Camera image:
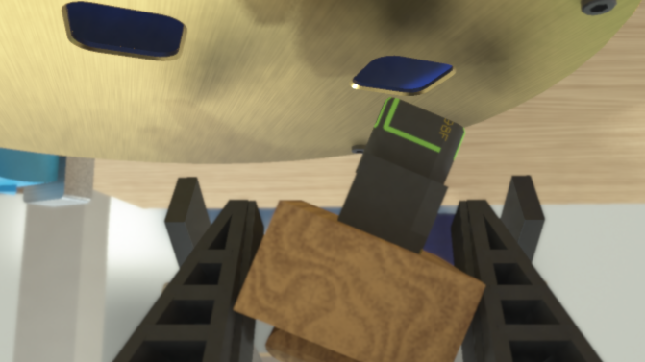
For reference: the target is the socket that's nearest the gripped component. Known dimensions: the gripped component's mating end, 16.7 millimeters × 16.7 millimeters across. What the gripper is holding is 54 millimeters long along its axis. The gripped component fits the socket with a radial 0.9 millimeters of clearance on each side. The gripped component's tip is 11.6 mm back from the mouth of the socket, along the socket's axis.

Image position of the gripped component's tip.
[422, 117]

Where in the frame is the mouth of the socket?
[401, 77]

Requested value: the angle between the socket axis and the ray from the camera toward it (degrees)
68

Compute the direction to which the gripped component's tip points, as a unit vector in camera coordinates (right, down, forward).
[0.38, -0.92, 0.01]

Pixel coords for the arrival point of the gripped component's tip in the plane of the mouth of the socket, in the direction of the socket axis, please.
[420, 63]

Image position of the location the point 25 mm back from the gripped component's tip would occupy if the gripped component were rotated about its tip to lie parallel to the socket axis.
[427, 241]

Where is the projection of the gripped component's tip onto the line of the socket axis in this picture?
[402, 128]

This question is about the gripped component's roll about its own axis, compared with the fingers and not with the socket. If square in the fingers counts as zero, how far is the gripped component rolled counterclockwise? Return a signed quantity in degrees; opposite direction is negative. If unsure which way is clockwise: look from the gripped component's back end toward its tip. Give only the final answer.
-2

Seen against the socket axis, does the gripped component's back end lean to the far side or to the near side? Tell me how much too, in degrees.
6 degrees to the far side

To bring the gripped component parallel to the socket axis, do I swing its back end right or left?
Right

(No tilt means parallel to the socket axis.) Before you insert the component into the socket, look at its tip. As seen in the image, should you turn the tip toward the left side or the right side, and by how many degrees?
The left side, 24 degrees

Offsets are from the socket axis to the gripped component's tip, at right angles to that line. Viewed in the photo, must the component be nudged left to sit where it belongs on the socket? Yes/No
Yes

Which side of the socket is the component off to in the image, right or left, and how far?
Right, 4.1 mm

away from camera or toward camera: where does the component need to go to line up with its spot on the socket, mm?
away from camera, 7.2 mm

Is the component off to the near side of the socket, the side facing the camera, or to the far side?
near

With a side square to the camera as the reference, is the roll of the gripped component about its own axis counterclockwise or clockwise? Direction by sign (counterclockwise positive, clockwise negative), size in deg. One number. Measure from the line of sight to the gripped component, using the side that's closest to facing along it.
-5

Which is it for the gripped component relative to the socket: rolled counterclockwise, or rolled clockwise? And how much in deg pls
20 degrees counterclockwise
